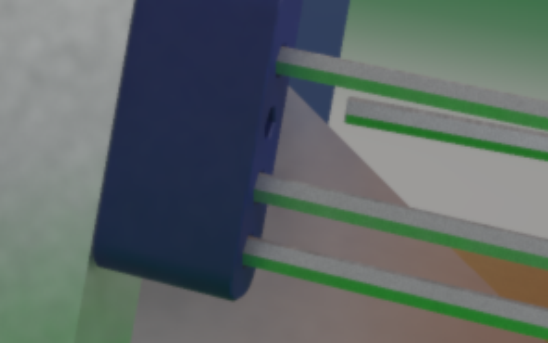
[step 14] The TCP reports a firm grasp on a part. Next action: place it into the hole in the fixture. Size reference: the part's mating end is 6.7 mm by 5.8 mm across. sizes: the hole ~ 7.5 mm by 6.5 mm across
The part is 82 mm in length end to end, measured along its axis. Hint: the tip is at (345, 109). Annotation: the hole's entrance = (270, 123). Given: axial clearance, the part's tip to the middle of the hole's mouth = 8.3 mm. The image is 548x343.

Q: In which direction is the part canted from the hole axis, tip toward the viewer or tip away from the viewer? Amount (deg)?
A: 12° toward
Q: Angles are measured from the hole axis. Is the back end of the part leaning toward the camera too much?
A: No
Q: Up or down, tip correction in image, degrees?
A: Up 2°
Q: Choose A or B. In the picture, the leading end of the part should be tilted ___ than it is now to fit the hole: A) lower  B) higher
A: B
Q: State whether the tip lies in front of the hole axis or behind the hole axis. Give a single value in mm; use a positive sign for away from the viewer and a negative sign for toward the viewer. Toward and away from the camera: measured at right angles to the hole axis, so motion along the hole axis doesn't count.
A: 35.9
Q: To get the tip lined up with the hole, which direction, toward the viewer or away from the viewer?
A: toward
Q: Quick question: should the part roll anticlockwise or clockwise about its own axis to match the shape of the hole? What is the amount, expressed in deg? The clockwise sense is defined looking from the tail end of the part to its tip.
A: Can't tell exactly from this view: somewhere between 24° clockwise and 7° anticlockwise. I'd look again from closer, or from another side.
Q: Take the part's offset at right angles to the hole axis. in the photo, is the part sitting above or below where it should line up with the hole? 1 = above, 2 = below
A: 1
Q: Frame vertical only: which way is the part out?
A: Toward the top
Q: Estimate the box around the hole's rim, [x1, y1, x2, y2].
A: [265, 108, 275, 139]
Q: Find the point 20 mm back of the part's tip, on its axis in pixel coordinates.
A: (429, 125)
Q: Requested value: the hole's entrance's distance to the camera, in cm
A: 38.5 cm
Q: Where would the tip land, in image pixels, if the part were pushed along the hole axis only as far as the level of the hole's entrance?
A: (312, 102)
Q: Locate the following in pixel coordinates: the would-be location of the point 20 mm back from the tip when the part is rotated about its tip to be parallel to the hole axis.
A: (428, 127)
